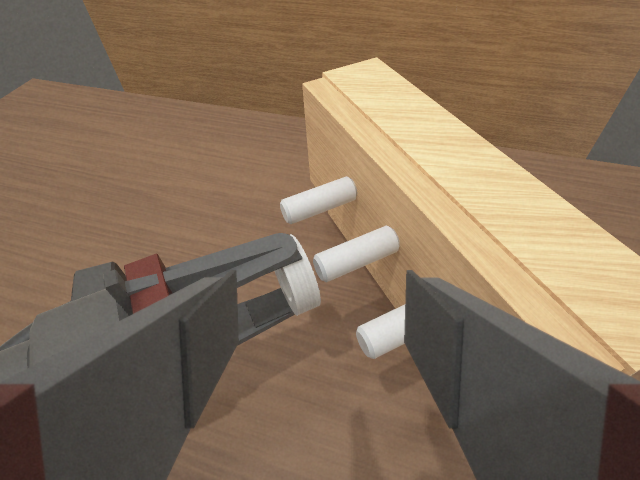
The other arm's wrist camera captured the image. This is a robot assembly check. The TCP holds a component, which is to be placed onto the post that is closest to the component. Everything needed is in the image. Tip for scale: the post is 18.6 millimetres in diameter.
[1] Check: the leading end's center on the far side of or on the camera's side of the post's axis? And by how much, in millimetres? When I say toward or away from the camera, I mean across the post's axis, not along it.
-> Unclear from this view: probably between 7.0 mm to the camera's side and 5.0 mm to the far side. A closer look or another angle would help.

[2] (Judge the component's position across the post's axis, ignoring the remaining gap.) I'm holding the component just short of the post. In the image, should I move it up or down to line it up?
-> down

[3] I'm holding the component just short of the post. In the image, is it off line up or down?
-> up

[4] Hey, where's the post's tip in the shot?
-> [317, 269]

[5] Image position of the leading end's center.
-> [304, 270]

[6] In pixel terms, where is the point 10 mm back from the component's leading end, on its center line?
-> [289, 276]

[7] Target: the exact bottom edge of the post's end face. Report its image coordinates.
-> [322, 280]

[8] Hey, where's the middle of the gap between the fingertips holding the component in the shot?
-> [299, 271]

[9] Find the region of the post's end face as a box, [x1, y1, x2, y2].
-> [312, 258, 323, 280]

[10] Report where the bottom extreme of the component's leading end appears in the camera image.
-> [319, 305]

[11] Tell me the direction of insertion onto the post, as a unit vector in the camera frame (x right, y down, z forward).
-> [0.90, -0.36, 0.25]

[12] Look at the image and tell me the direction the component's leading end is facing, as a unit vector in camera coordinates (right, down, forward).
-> [0.90, -0.35, 0.25]

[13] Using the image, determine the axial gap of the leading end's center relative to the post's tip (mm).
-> 7.8 mm

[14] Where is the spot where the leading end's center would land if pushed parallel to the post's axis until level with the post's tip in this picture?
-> [316, 265]

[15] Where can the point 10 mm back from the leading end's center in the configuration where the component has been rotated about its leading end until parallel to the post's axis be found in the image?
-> [289, 276]
